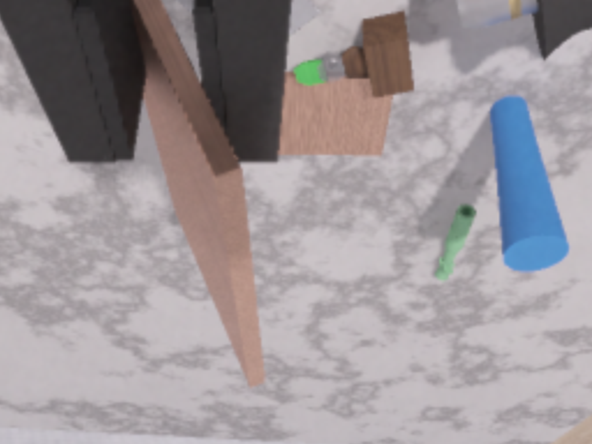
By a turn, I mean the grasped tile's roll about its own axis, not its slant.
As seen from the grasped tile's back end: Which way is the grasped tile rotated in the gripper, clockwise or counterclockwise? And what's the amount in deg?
counterclockwise, 23.0 degrees
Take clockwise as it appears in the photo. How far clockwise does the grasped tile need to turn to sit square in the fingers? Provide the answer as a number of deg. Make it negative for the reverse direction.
23.0
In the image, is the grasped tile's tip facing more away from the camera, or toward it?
away
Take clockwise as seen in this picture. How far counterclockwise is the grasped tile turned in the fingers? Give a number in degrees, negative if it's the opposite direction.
23.0
